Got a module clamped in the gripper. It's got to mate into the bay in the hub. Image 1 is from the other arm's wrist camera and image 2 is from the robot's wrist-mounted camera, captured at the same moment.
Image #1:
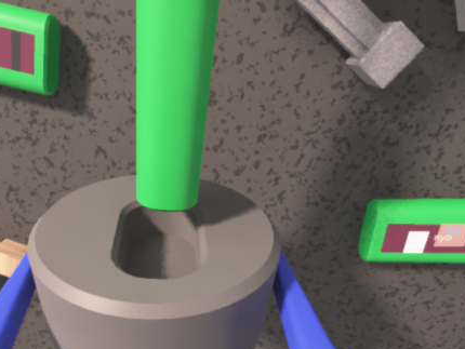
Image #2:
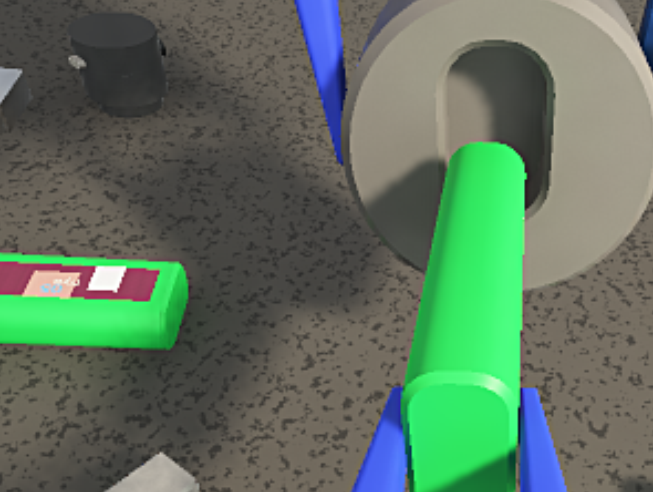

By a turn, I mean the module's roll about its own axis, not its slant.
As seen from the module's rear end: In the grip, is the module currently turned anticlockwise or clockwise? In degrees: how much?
0°
